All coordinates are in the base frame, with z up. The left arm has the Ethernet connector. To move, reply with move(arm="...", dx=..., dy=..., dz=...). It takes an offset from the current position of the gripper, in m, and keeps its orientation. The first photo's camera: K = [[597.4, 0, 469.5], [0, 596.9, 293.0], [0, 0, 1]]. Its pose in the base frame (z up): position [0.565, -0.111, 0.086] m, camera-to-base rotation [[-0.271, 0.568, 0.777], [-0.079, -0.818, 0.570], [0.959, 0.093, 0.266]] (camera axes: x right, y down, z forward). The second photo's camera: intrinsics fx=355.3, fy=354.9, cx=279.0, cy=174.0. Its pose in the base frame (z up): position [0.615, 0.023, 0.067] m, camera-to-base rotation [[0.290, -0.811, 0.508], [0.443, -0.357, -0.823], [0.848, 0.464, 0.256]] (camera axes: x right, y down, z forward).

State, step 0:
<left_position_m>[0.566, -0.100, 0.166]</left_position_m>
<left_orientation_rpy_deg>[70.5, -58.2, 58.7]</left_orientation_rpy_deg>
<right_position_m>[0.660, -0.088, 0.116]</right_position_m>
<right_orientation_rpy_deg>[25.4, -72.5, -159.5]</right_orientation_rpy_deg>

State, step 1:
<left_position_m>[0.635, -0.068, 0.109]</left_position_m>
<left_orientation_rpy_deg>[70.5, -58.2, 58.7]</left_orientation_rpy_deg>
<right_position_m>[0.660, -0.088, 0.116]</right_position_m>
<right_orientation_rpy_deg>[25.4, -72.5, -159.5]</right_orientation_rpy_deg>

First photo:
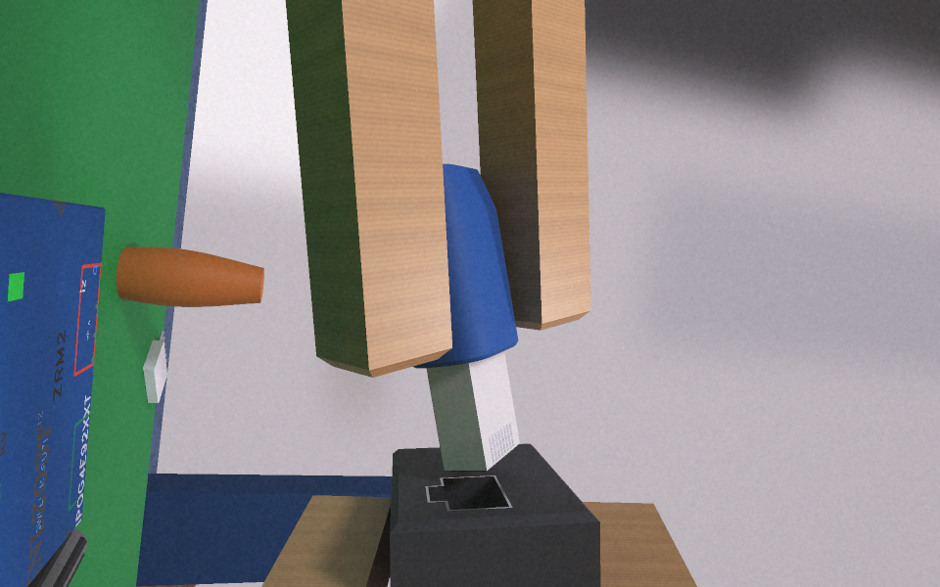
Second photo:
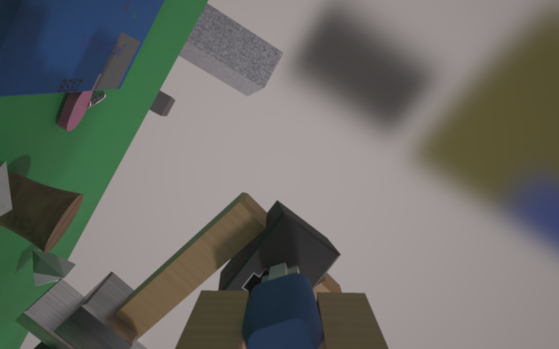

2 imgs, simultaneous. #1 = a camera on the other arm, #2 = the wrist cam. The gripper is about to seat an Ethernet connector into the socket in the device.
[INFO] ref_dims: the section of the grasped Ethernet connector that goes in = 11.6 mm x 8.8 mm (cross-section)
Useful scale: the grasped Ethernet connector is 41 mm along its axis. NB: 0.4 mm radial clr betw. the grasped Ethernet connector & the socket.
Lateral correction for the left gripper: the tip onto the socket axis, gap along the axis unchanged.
move(arm="left", dx=-0.005, dy=-0.004, dz=-0.003)
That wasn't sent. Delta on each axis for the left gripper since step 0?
[0.069, 0.032, -0.057]
